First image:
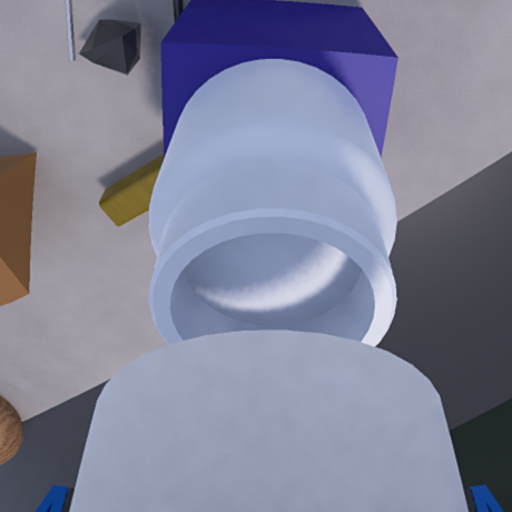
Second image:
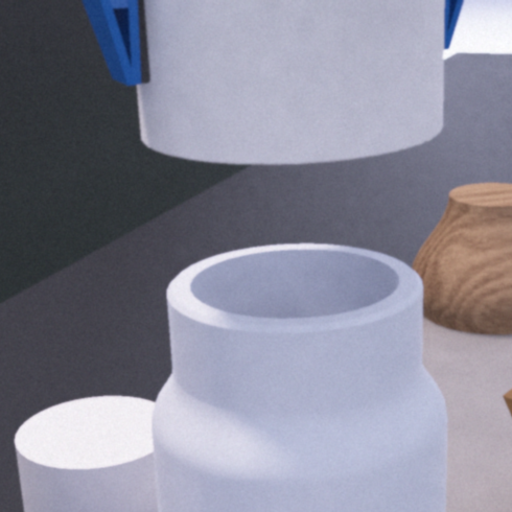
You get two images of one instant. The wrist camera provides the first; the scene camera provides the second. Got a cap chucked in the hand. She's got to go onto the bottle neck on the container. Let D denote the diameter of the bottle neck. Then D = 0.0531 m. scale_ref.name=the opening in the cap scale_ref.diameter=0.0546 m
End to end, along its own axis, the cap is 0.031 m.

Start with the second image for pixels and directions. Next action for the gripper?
It's lined up and straight, so guide it straight on.
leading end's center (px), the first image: (269, 444)
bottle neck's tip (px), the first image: (272, 315)
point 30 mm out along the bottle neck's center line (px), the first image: (272, 436)
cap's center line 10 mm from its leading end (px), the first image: (269, 495)
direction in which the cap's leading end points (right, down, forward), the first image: [0.00, -0.53, 0.85]
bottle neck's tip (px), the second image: (294, 280)
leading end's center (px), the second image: (291, 129)
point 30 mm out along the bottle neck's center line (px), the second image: (289, 138)
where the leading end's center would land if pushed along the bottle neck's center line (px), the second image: (296, 280)
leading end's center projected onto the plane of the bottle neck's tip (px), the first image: (270, 315)
